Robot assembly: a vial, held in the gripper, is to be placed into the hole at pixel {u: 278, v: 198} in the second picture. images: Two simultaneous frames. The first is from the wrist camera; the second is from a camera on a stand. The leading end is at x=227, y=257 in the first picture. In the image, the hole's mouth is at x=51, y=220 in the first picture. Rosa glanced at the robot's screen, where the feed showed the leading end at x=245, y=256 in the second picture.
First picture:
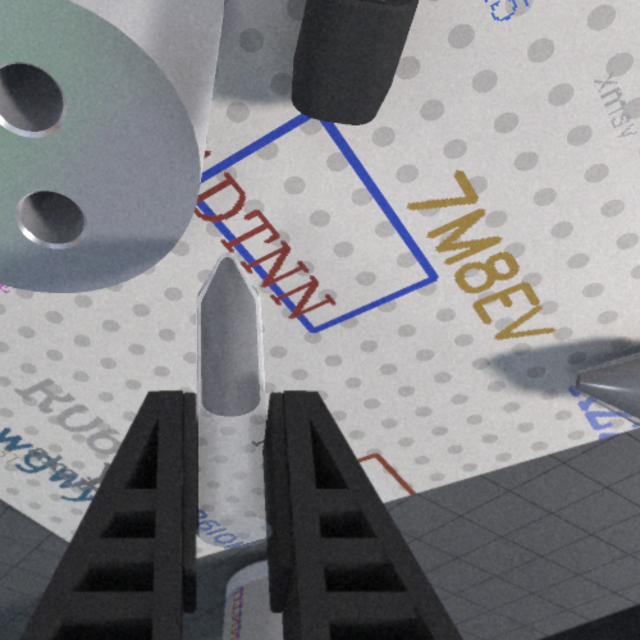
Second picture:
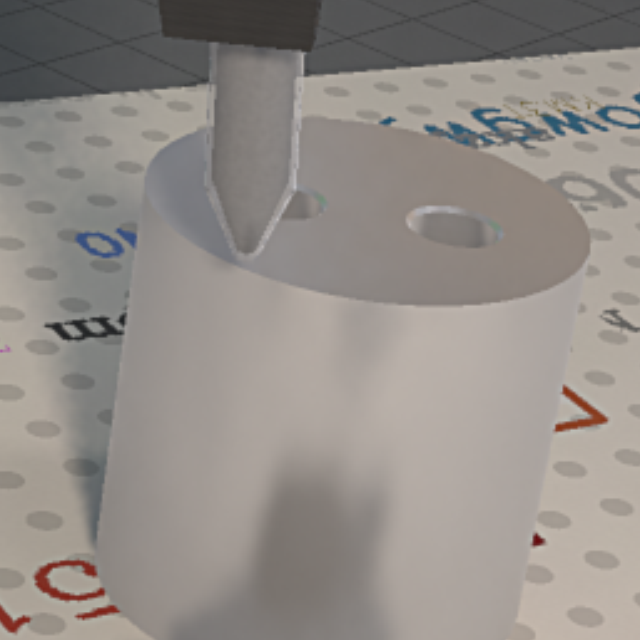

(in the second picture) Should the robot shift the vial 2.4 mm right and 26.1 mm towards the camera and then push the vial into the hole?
Not yet. That move goes the wrong way. Tilt the vial's back end 5° right and 5° away from the camera, pivoting on its leading end. Move the vial 2.4 mm right and 26.1 mm away from the camera. Then slide it straight in.
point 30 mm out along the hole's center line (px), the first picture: x=7, y=375
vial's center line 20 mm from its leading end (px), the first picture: x=230, y=370
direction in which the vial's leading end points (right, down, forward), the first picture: [0.00, -0.86, 0.51]
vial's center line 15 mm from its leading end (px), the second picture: x=253, y=120
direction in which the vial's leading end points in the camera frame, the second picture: [-0.09, 0.89, 0.46]
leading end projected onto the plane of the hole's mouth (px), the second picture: x=239, y=298
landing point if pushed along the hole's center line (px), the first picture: x=229, y=236
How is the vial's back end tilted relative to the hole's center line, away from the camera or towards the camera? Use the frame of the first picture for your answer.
away
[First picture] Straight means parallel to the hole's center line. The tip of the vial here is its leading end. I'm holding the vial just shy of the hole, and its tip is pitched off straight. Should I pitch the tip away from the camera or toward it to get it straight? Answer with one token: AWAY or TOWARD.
AWAY
